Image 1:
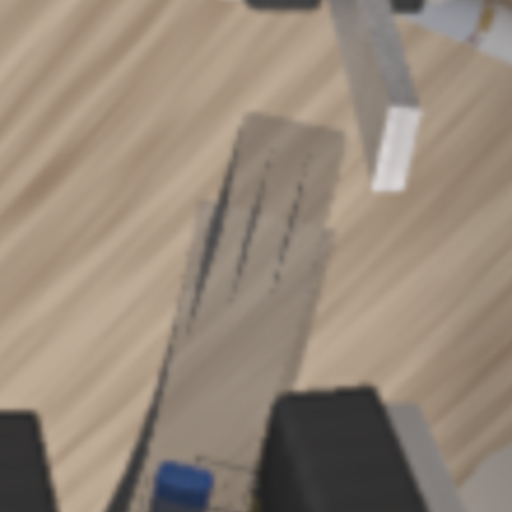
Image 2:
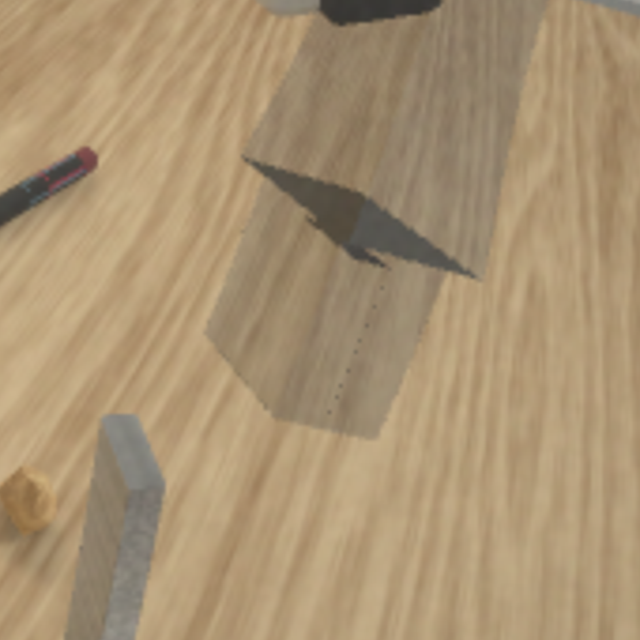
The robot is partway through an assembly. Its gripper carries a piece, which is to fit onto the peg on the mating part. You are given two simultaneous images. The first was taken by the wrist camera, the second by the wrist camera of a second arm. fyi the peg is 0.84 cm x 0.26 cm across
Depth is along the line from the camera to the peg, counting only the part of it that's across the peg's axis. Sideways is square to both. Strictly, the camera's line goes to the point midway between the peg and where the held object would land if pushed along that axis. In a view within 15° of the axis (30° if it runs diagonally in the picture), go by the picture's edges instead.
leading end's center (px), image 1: x=284, y=180
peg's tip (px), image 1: x=396, y=150
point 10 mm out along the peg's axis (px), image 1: x=416, y=231
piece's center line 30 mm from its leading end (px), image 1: x=187, y=493
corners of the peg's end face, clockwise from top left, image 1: x=390, y=107, x=421, y=108, x=402, y=191, x=371, y=191
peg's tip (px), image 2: x=132, y=450
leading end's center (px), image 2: x=286, y=387
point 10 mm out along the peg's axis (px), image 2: x=153, y=318
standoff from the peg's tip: 5 mm
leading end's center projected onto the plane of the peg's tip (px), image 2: x=273, y=445
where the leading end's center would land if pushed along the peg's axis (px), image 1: x=278, y=143
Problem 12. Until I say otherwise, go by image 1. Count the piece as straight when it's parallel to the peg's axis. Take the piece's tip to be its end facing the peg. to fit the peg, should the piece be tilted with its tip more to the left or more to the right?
left
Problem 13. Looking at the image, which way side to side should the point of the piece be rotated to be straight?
Left
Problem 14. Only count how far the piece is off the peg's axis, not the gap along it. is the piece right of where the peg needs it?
no
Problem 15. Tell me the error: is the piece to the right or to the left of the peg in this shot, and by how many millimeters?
To the left, 9 millimeters
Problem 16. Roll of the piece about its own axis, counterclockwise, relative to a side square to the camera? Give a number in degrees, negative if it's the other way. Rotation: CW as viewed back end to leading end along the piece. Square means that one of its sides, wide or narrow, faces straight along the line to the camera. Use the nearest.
3
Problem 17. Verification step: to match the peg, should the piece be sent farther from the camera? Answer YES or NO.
YES
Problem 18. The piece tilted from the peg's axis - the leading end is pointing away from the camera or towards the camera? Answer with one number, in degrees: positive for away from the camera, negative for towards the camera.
-3
